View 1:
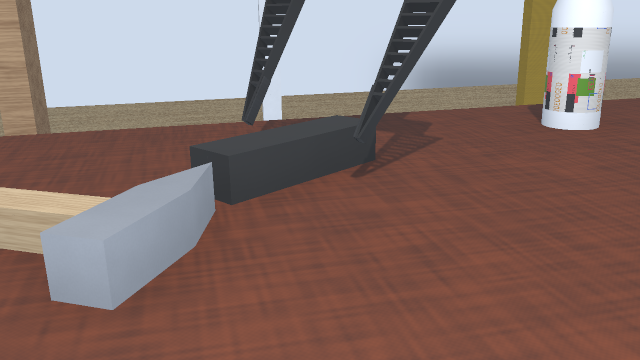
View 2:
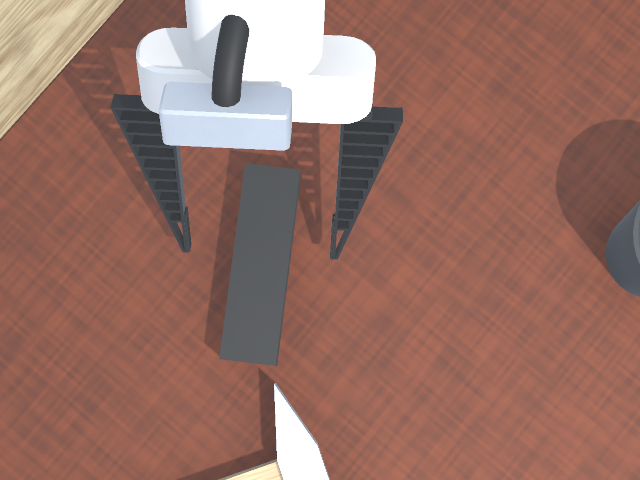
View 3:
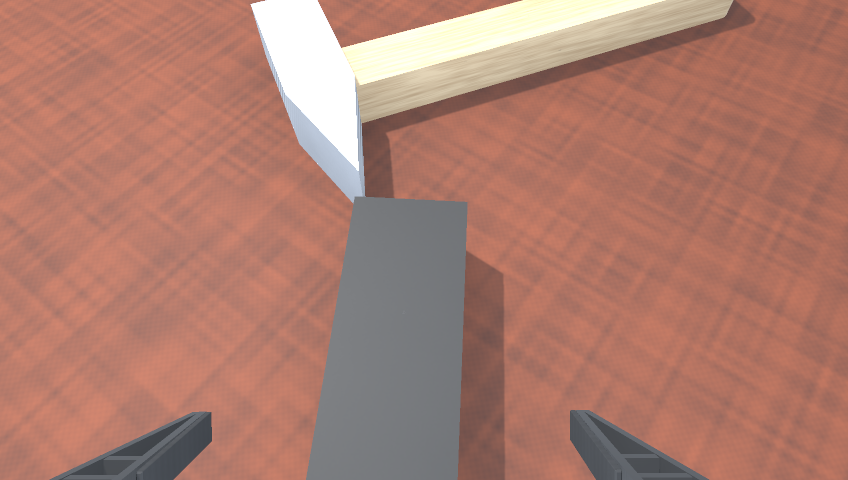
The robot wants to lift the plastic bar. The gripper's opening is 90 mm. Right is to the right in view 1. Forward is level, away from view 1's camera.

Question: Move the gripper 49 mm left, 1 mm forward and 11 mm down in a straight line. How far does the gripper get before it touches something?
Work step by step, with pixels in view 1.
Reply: Path of the gripper's tip: [298, 130] to [224, 148]
Height above the table: 28 mm to 16 mm
After 35 mm, a finger hits the plastic bar at [308, 136].
Answer: About 35 mm
